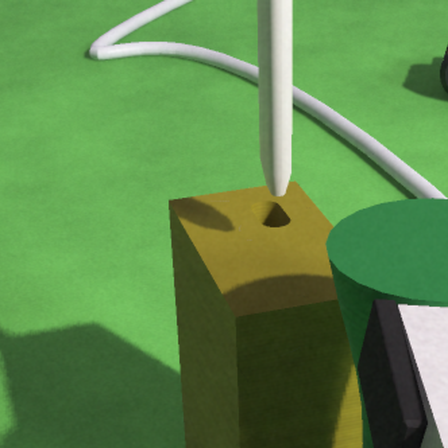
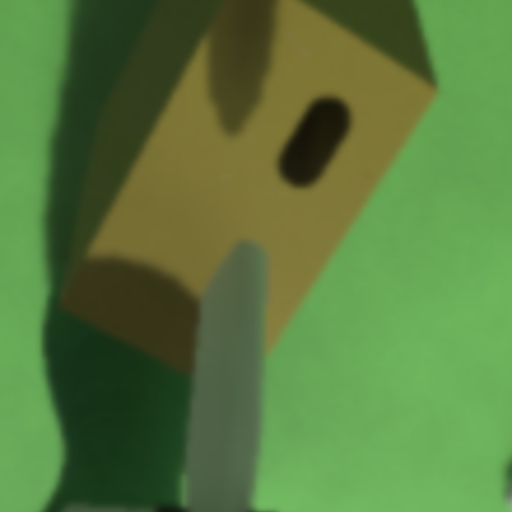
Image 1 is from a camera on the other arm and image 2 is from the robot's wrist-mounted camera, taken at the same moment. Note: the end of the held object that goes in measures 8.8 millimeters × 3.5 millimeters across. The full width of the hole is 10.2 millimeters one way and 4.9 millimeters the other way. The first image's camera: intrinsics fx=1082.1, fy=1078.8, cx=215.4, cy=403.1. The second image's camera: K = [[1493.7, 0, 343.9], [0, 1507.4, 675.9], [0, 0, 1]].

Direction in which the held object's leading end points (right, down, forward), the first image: [0.04, 0.80, 0.60]
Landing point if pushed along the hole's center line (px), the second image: x=236, y=221
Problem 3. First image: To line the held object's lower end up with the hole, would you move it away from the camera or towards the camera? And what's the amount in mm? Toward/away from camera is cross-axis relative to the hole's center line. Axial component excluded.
Away, 11.6 mm
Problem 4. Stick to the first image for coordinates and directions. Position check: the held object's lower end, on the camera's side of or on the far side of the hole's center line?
Camera's side
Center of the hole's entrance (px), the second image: x=314, y=142
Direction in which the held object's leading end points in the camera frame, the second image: [-0.02, -0.66, 0.75]
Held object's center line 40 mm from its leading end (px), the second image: x=220, y=488
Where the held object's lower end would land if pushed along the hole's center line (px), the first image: x=276, y=246
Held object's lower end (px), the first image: x=275, y=188
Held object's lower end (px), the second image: x=235, y=261
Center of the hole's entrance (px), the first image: x=270, y=213
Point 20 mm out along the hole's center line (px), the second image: x=321, y=224
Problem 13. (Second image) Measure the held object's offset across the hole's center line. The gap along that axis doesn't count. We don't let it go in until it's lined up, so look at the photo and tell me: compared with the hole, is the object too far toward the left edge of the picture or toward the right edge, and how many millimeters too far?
Toward the left edge, 8.3 mm
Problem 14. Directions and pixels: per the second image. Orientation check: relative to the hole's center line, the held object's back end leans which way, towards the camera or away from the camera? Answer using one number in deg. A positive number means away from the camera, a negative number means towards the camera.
+1
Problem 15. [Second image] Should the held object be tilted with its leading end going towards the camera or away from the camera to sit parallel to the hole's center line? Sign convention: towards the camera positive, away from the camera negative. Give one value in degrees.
-1
